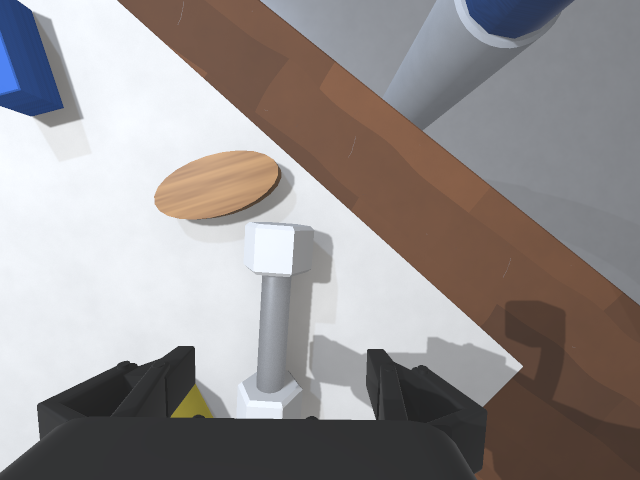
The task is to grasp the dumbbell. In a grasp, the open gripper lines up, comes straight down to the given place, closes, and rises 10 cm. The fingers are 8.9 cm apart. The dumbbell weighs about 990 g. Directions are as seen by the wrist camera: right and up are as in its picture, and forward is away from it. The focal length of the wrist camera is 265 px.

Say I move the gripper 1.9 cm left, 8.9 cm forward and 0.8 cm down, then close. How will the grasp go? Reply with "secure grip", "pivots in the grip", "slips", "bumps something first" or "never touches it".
secure grip

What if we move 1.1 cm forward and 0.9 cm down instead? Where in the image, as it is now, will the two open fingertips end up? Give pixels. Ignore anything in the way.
(204, 371) and (363, 374)

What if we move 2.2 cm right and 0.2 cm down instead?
(238, 368) and (409, 371)
